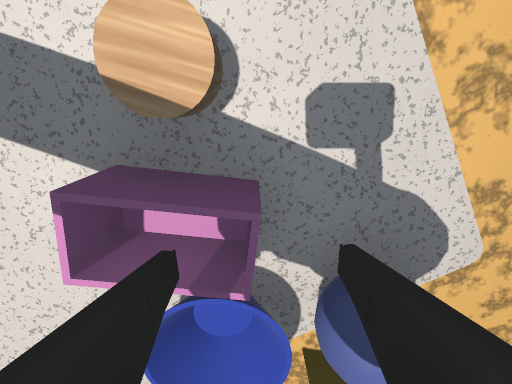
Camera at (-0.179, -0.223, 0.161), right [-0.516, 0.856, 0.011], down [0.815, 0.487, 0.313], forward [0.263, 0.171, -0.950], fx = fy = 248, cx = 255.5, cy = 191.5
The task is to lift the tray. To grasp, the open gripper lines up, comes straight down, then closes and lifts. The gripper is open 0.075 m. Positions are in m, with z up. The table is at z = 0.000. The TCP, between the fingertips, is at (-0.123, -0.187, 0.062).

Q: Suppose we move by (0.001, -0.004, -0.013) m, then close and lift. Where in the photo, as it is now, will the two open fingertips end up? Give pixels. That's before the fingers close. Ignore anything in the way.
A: (178, 246) and (323, 241)

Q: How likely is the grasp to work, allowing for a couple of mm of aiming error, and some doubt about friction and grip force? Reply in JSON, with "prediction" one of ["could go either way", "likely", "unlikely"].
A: {"prediction": "likely"}

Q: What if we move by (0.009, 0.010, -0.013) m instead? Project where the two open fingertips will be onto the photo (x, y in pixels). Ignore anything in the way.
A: (194, 270) and (334, 265)

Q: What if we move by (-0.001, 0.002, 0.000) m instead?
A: (182, 265) and (343, 259)

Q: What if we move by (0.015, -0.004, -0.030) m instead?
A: (175, 249) and (300, 244)

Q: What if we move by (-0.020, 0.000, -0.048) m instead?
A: (214, 195) and (333, 191)

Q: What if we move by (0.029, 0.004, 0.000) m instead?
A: (160, 310) and (310, 305)

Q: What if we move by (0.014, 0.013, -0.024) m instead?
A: (199, 266) and (328, 262)

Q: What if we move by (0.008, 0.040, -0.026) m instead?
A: (245, 277) and (369, 273)
